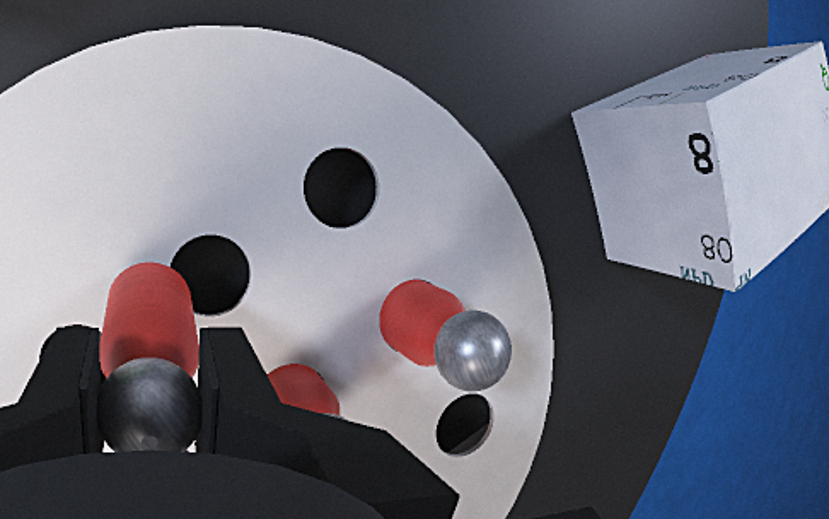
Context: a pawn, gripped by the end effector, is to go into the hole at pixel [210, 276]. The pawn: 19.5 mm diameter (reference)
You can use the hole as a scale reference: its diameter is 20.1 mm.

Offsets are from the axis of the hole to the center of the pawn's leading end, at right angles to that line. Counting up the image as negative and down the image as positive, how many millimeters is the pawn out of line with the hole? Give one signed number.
+5.2 mm

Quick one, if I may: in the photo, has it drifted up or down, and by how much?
Down, 5.2 mm

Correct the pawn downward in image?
No

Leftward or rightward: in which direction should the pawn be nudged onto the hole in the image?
Rightward

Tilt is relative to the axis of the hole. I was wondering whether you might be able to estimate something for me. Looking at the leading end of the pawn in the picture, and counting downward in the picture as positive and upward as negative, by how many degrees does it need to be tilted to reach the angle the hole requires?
+10°

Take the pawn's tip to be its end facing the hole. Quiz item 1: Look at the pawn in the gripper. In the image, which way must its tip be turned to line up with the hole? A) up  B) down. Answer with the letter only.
B
